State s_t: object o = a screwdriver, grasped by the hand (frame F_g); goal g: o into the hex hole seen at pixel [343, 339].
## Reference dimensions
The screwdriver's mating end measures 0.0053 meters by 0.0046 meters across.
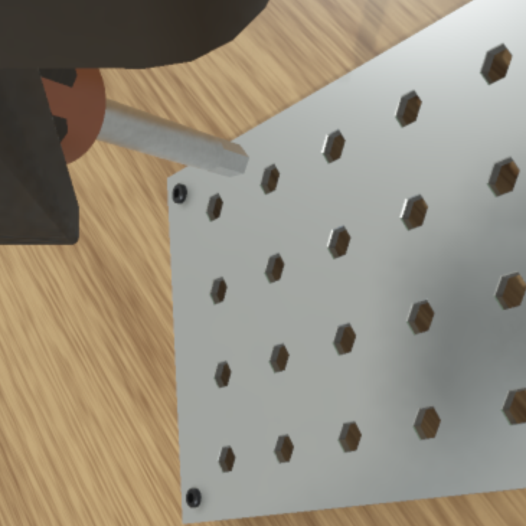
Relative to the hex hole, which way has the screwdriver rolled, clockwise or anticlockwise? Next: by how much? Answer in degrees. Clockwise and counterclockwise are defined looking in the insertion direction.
2 degrees clockwise
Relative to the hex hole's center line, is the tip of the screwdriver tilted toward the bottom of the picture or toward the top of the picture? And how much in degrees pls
1 degree up
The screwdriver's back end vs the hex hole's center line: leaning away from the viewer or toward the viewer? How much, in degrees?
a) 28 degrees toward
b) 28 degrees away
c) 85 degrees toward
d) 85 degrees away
a
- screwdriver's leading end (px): [235, 161]
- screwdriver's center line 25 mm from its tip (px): [160, 137]
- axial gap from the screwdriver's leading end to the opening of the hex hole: 30.5 mm
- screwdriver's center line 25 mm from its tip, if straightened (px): [102, 128]
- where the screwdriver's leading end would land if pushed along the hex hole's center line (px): [368, 194]
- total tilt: 28 degrees
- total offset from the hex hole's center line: 26.2 mm
